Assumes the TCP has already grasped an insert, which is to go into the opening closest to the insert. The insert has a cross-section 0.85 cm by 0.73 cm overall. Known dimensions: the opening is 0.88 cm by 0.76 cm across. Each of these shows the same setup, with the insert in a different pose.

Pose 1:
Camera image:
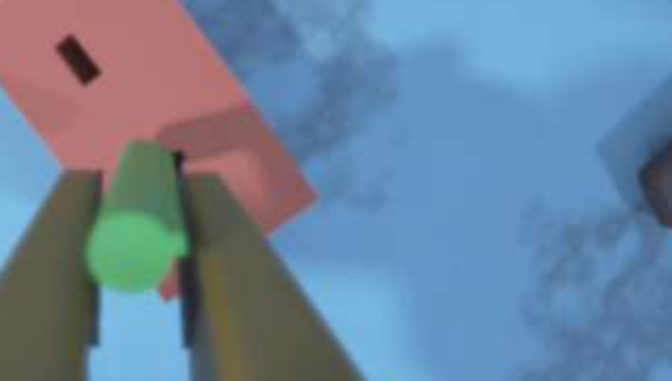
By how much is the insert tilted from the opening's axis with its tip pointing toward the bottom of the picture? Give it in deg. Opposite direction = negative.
2
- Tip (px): (141, 161)
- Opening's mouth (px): (160, 170)
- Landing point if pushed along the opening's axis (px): (144, 152)

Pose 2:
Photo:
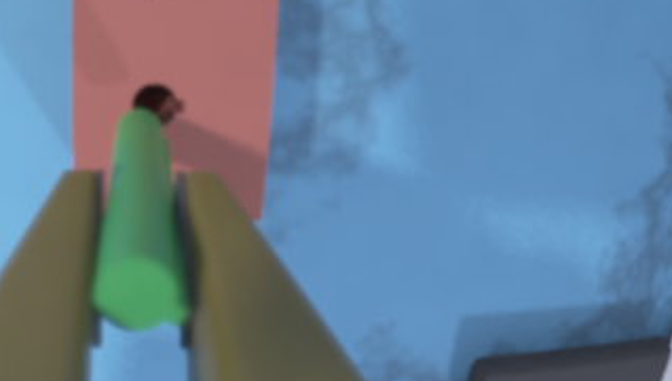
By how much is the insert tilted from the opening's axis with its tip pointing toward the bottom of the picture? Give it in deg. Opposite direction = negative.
1
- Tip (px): (138, 131)
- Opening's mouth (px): (154, 105)
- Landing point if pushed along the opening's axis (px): (137, 122)

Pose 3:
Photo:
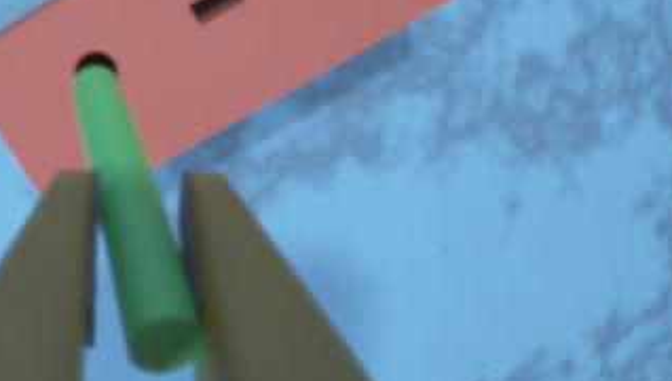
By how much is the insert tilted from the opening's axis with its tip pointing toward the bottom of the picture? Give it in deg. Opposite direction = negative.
-12
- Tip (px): (95, 88)
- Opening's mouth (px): (96, 73)
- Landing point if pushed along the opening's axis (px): (95, 73)
